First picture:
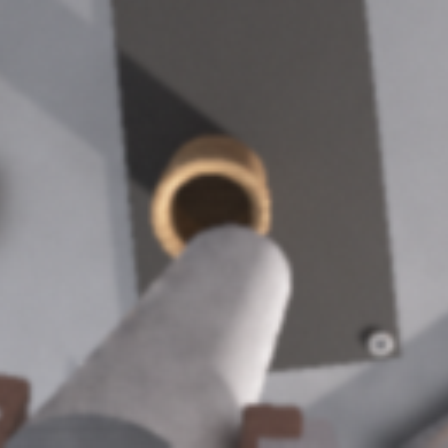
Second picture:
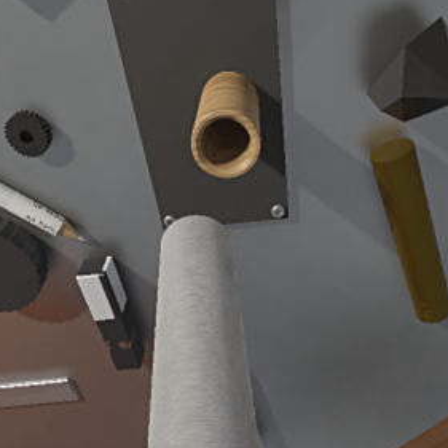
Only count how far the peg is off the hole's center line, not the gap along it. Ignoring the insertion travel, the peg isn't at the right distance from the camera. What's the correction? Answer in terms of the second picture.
Bring it closer to the camera.
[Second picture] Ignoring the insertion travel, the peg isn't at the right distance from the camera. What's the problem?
It's too far from the camera.
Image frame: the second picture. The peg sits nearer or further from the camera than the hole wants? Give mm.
Further, 1.3 mm.
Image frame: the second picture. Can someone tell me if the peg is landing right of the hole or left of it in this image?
It's landing left of it.
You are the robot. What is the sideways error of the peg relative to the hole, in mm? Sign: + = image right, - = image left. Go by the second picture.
-5.3 mm
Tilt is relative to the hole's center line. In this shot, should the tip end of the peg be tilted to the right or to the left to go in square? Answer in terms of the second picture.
It should be tilted to the right.
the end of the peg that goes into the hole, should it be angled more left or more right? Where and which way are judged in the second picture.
right
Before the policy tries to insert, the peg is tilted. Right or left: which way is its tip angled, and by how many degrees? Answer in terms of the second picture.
Left, 6 degrees
